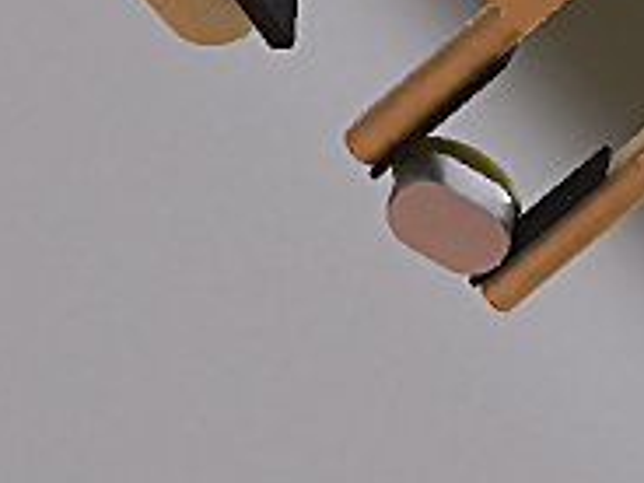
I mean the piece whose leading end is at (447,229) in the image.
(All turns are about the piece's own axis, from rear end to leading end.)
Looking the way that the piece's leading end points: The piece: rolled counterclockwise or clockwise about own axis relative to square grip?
clockwise
